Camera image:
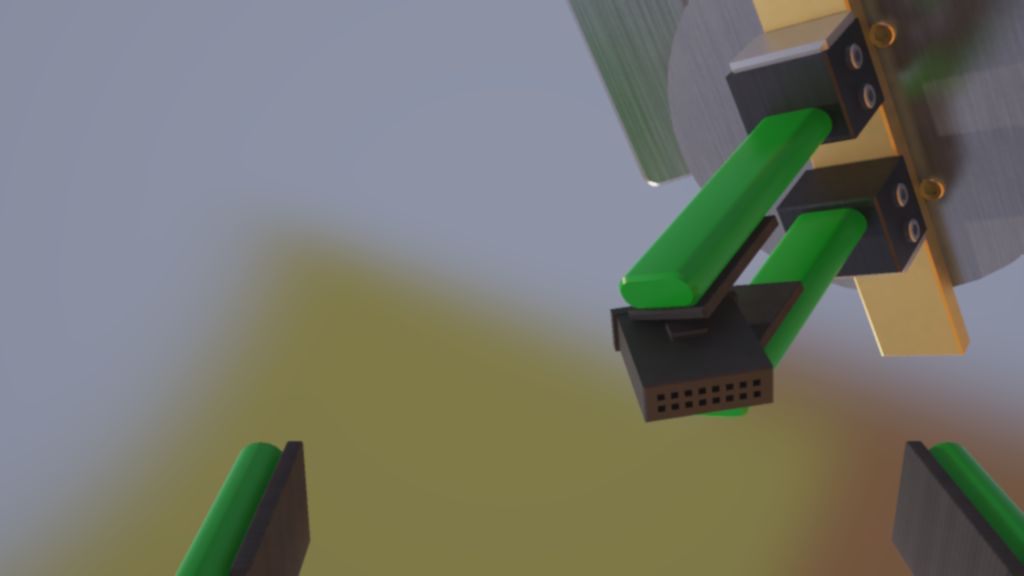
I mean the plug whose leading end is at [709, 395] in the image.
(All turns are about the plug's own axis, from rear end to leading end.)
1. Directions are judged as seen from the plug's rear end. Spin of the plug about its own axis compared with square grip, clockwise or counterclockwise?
Counterclockwise
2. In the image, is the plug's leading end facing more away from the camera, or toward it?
Toward
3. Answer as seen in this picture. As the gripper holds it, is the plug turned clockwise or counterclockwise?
Clockwise
